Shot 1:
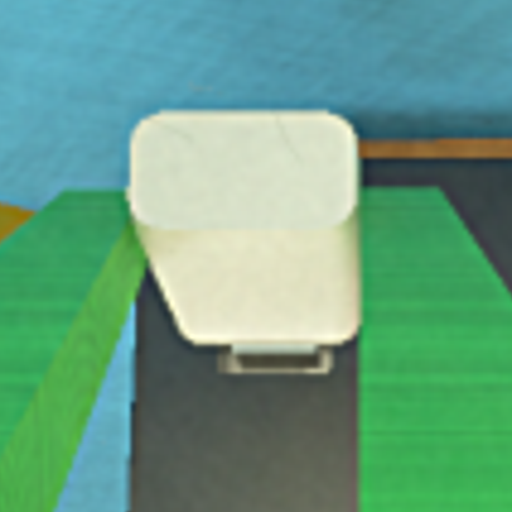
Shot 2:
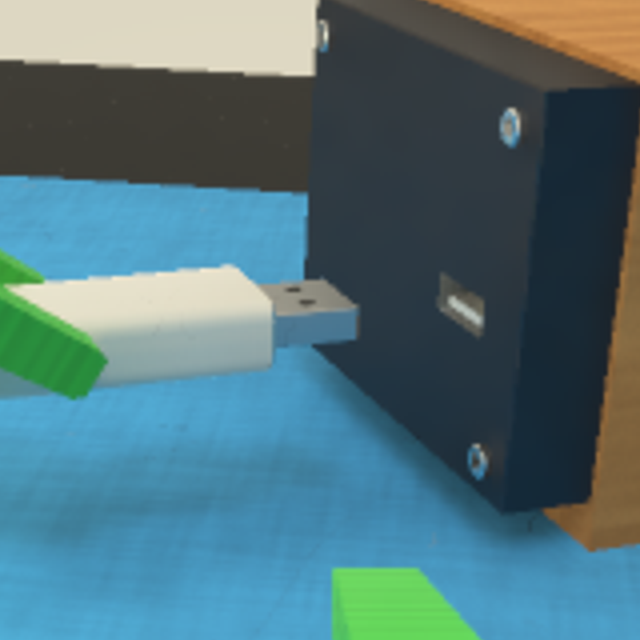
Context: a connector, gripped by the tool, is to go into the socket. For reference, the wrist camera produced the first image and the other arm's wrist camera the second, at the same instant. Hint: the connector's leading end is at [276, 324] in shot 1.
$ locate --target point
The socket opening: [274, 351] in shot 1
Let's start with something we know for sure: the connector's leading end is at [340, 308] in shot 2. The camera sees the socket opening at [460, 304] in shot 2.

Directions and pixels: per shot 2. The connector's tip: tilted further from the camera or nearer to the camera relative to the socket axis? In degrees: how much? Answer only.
nearer, 1°
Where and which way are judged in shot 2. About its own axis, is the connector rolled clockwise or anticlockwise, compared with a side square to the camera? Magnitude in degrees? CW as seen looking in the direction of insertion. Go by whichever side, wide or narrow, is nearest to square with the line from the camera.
clockwise, 20°
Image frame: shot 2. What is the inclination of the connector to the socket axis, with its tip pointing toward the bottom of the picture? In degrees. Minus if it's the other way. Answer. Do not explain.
0
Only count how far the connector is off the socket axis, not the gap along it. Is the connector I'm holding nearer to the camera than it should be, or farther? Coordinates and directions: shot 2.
It's farther than it should be.
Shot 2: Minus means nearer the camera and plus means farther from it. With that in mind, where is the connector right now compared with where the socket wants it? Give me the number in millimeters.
+1.1 mm
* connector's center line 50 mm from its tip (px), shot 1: [243, 173]
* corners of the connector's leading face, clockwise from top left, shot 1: [218, 303], [334, 303], [333, 345], [217, 345]
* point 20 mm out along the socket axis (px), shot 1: [260, 312]
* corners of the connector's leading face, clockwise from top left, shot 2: [324, 278], [359, 306], [357, 340], [323, 310]
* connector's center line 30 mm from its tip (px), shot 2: [117, 331]
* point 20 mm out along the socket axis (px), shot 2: [320, 318]
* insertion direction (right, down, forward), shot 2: [0.94, -0.13, 0.32]
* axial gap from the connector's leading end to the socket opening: 16.7 mm
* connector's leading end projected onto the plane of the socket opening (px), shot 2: [456, 297]
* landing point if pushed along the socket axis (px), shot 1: [286, 355]
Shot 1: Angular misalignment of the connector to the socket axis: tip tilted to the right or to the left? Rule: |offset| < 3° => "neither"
neither
